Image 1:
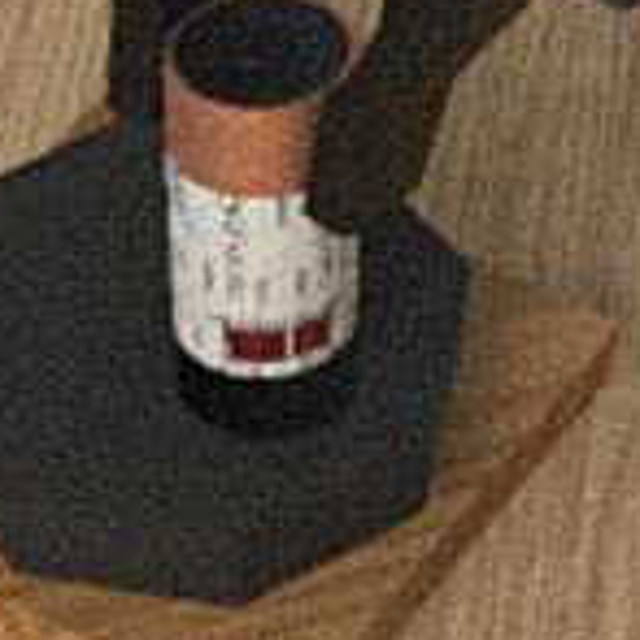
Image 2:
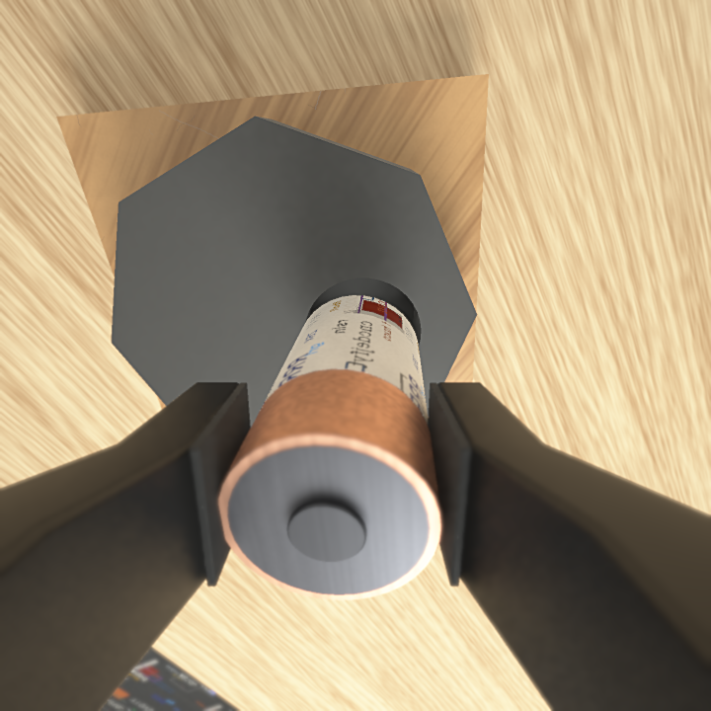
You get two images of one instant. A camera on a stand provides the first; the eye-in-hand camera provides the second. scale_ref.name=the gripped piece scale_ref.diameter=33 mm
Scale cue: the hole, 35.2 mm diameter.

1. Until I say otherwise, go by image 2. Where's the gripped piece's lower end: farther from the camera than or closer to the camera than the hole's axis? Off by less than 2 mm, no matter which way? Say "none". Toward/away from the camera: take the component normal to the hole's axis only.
none

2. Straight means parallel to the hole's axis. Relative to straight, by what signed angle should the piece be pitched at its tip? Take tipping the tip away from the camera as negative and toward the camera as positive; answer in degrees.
+2°

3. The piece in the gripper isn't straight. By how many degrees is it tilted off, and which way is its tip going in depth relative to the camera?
2°, tip away from the camera

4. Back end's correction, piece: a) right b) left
a

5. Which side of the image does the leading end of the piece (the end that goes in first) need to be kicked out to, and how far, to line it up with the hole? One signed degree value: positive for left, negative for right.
4°
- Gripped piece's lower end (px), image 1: (264, 315)
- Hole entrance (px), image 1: (266, 368)
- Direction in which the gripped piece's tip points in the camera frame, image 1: [0.13, 0.61, 0.78]
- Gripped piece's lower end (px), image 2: (358, 353)
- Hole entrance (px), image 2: (362, 334)
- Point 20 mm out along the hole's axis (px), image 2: (363, 366)
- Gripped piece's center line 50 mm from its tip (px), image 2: (336, 477)
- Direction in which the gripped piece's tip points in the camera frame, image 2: [0.08, -0.44, 0.89]
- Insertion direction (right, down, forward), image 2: [0.00, -0.47, 0.88]
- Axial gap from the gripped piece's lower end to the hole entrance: 13.2 mm
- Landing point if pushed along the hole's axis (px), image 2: (357, 333)
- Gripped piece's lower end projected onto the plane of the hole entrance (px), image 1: (262, 363)

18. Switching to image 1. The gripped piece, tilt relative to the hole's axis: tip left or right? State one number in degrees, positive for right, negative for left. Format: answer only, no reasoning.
2

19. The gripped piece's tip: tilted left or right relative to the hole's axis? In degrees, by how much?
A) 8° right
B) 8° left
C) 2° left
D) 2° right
D

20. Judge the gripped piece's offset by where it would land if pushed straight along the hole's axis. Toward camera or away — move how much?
1.2 mm toward the camera.
